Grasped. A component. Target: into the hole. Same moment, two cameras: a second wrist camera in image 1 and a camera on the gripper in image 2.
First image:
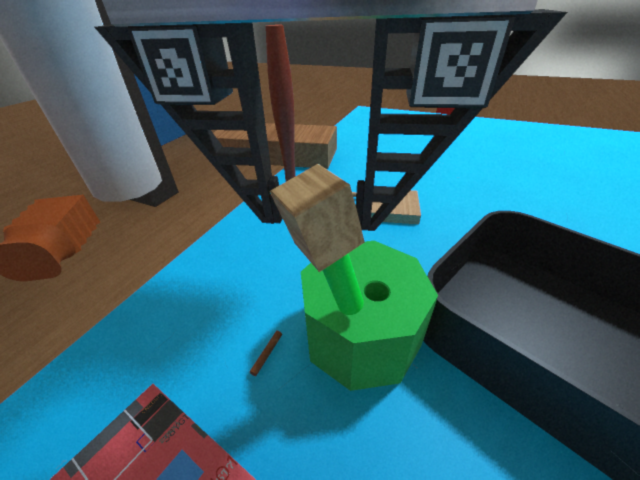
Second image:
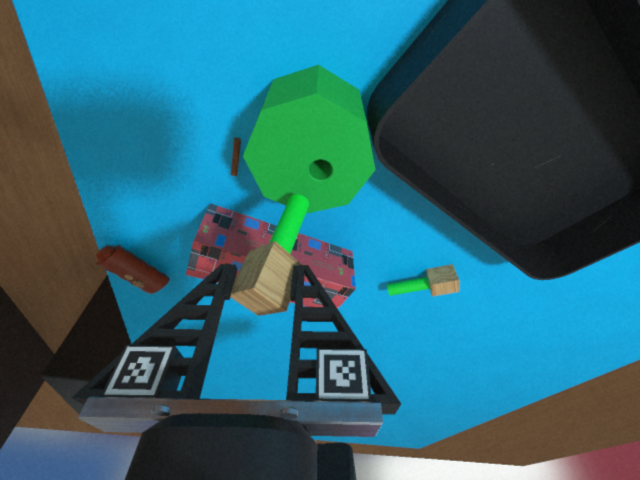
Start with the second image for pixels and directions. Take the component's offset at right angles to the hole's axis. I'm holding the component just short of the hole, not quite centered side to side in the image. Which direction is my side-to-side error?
Leftward.
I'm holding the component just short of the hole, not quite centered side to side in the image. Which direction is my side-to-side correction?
Rightward.
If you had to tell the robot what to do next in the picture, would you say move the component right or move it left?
I'd say move it right.
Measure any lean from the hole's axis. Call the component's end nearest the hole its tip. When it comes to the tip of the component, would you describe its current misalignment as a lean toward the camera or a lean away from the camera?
Toward
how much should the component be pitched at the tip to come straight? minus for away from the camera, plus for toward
-7°
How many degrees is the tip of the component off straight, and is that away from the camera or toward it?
7°, toward the camera
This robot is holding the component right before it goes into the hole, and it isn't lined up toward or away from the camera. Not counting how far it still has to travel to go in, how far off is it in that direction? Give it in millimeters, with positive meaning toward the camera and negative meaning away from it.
-16.2 mm
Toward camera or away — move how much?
16.2 mm toward the camera.
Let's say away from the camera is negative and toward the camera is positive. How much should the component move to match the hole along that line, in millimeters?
+16.2 mm
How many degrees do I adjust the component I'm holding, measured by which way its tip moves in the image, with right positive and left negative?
-13°
